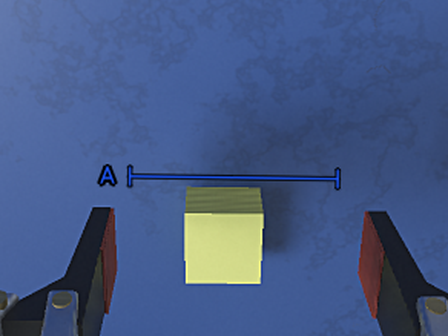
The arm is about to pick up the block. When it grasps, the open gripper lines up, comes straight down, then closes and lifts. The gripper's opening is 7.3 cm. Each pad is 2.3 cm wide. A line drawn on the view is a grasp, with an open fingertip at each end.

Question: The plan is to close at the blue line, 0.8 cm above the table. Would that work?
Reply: No.
